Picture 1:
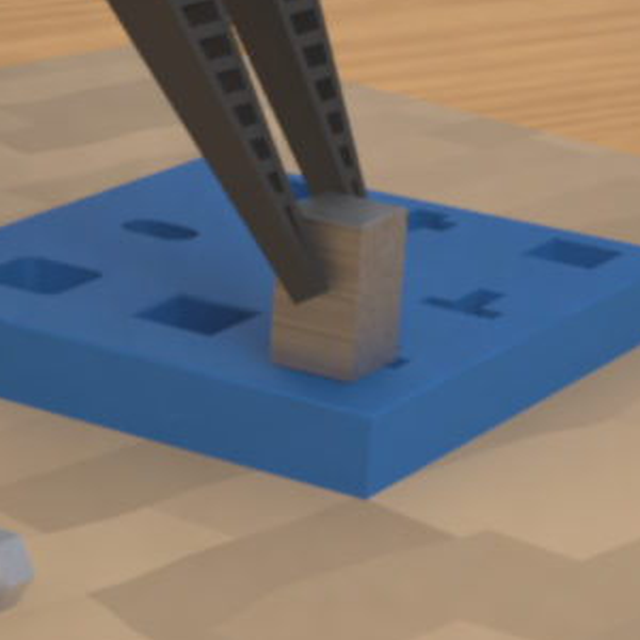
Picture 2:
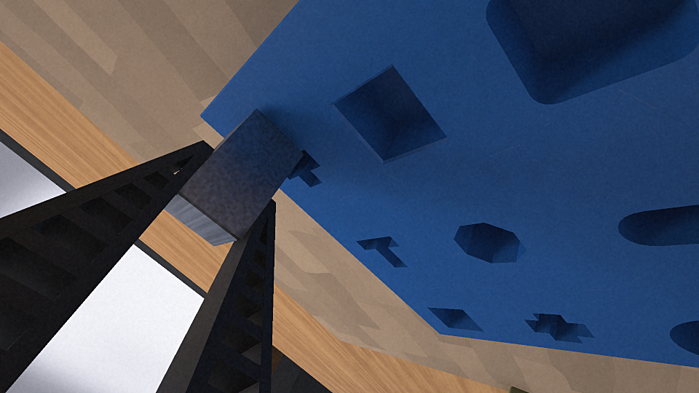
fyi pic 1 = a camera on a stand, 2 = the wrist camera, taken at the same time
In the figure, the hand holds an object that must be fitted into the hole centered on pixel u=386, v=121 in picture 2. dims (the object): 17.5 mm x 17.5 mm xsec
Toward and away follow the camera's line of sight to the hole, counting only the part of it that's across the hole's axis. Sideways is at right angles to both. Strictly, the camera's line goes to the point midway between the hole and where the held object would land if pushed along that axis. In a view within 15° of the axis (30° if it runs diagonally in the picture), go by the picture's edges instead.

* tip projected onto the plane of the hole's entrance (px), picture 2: (269, 138)
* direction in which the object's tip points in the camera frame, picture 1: [-0.03, 0.95, 0.31]
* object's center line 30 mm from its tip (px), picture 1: (343, 211)
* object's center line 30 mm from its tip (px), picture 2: (199, 220)
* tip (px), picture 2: (267, 141)
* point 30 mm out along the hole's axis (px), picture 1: (202, 169)
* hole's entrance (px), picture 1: (194, 313)
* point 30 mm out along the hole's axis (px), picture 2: (326, 226)

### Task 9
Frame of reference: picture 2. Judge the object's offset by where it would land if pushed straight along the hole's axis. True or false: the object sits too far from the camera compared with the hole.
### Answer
True
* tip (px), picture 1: (332, 363)
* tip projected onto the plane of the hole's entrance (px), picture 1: (332, 369)
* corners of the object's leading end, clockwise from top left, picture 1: (272, 365), (316, 344), (392, 362), (349, 384)
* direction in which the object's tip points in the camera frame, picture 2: [0.41, -0.72, 0.56]
